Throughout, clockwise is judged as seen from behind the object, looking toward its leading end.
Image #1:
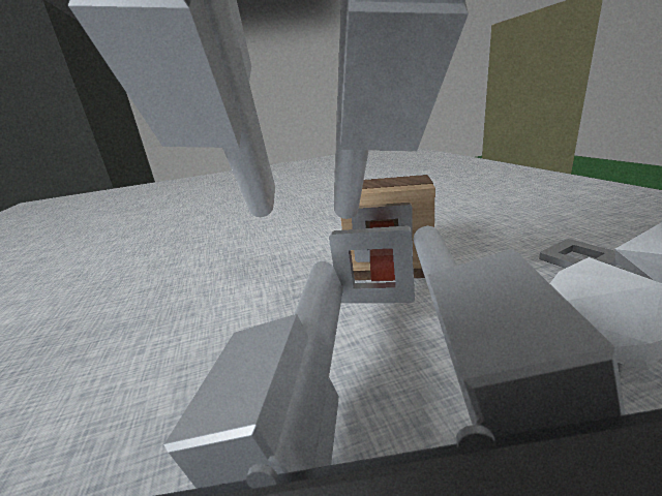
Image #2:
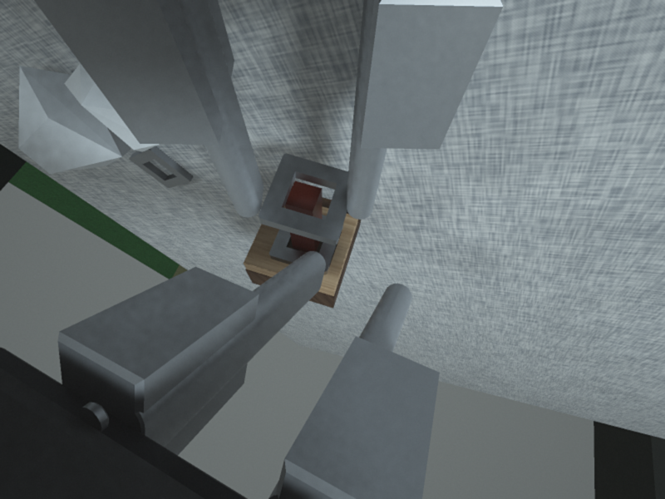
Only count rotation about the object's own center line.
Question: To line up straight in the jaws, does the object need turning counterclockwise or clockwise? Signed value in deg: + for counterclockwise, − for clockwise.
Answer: 15
